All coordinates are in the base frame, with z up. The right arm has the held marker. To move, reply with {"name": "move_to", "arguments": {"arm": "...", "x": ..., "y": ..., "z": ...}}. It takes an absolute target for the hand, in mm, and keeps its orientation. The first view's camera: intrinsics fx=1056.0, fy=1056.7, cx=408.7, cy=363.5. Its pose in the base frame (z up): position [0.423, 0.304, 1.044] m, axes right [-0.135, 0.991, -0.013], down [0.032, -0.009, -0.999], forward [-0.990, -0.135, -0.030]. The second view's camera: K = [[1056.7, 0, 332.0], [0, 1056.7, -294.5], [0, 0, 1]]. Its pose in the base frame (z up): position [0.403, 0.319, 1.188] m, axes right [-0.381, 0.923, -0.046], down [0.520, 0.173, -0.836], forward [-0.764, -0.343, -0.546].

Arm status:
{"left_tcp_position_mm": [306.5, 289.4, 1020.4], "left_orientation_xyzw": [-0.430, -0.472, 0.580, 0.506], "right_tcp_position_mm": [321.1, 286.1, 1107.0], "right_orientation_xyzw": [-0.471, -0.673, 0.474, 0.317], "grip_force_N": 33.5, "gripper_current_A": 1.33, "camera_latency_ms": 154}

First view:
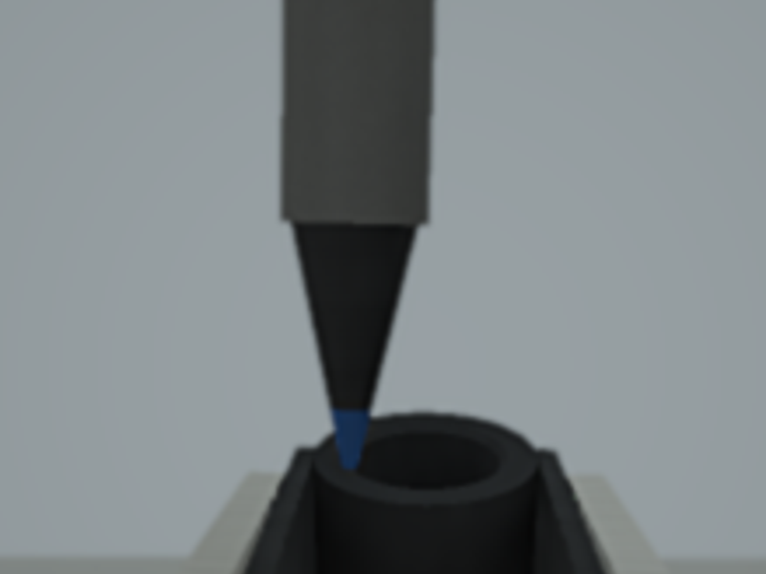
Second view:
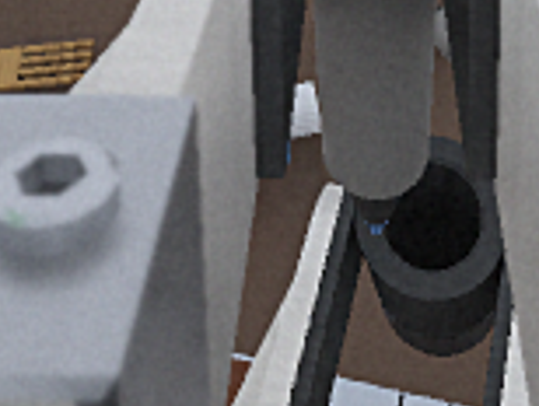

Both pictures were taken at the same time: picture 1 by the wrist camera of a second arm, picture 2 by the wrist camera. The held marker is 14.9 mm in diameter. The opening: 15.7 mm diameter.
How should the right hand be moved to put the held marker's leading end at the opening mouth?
{"name": "move_to", "arguments": {"arm": "right", "x": 316.1, "y": 293.4, "z": 1107.8}}
